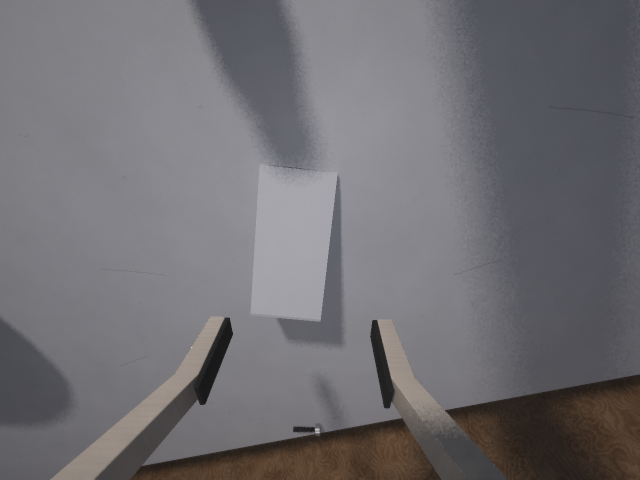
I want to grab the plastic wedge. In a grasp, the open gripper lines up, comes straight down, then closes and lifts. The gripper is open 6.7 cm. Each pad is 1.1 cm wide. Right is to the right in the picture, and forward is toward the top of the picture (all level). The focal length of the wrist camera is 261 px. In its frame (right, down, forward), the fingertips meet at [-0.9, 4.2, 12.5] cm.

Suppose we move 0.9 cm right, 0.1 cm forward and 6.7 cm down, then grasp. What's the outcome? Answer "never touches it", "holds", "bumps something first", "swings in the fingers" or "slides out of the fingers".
bumps something first
